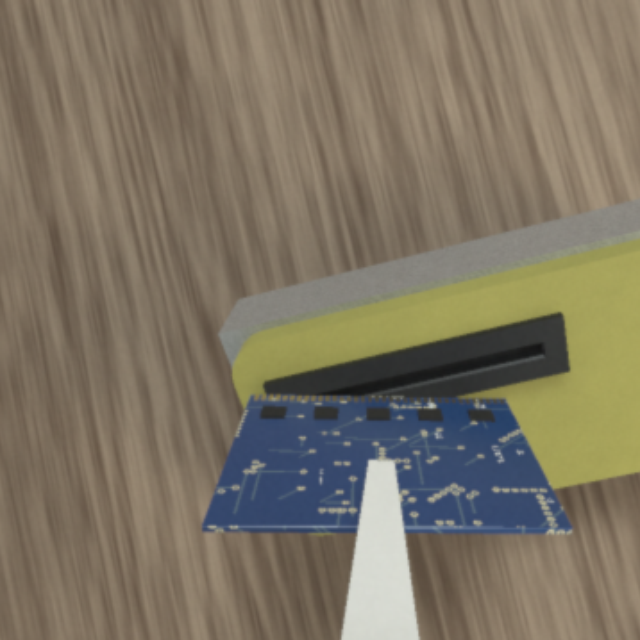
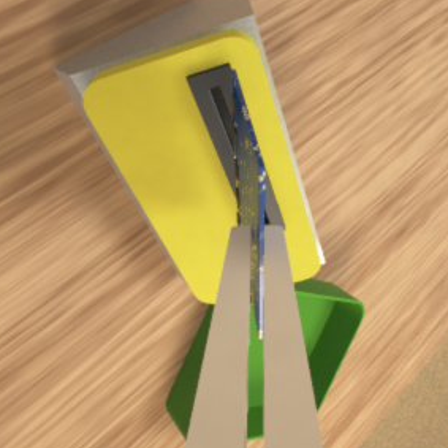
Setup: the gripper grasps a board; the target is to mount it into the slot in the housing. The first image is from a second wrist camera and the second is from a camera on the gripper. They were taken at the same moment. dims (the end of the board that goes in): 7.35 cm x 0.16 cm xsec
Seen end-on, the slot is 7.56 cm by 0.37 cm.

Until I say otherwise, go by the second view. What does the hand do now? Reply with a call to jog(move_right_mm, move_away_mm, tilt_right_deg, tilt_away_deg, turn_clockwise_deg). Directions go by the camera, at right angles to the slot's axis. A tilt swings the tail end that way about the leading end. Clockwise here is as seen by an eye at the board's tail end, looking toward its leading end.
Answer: jog(2.3, 11.0, -4, -2, -16)
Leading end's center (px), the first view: [379, 398]
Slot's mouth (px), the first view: [416, 378]
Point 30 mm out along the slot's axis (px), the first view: [421, 429]
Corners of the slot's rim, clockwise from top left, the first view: [293, 401], [541, 344], [543, 355], [296, 411]
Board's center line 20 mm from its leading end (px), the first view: [381, 429]
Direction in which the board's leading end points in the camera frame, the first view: [-0.04, -0.44, 0.90]
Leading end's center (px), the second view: [236, 153]
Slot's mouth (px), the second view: [242, 164]
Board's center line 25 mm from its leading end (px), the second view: [244, 188]
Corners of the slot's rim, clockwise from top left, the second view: [209, 90], [218, 87], [269, 223], [262, 225]
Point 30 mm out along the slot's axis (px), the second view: [247, 205]
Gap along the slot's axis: 0.0079 m
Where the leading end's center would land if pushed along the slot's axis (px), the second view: [235, 143]
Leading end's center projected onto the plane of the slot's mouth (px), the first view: [379, 386]
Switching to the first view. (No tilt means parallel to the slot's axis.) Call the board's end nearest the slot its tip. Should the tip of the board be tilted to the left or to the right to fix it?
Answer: The tip should be tilted to the right.
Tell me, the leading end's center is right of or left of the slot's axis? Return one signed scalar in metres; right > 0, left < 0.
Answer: -0.0111
